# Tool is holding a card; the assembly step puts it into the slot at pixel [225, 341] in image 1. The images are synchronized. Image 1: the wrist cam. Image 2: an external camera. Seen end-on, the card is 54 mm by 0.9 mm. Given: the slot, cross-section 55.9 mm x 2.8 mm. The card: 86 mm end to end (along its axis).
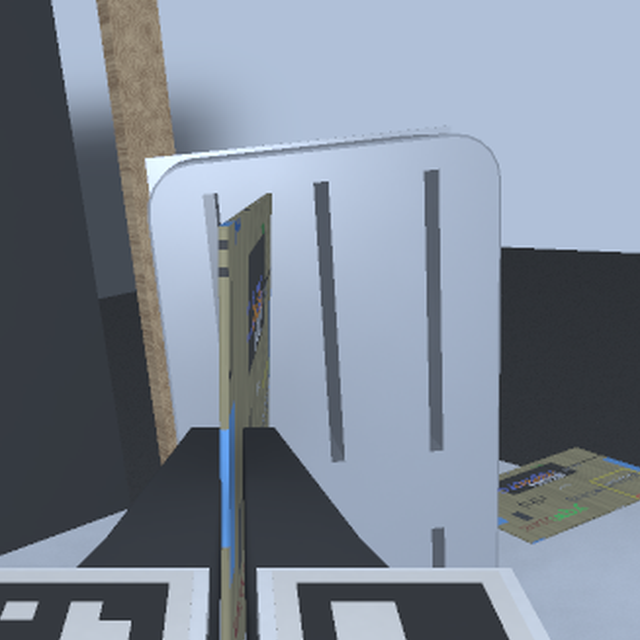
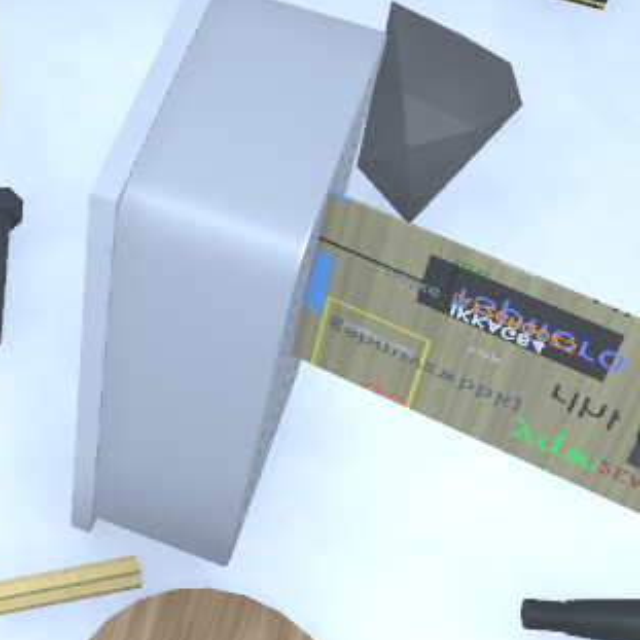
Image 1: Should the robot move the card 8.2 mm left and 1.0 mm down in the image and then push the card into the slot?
Not yet. Swing the card's rear end 8° right, pivoting on its tip. Turn it 6° counterclockwise, as seen from its rear end. Then make that move, and push it straight in.
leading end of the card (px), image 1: (267, 336)
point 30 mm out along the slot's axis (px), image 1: (232, 382)
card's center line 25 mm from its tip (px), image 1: (260, 366)
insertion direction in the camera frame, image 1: [-0.05, -0.34, 0.94]
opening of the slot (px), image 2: (295, 307)
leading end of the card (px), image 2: (309, 276)
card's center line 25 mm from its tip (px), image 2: (423, 326)
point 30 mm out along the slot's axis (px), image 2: (438, 356)
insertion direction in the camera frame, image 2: [-0.92, -0.31, 0.26]
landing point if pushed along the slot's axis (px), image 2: (306, 275)
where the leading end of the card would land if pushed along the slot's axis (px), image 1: (267, 336)
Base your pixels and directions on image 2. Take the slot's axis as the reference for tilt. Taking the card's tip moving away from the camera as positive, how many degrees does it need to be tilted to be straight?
-6°
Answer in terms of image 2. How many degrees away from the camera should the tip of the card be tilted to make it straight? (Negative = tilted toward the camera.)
-6°
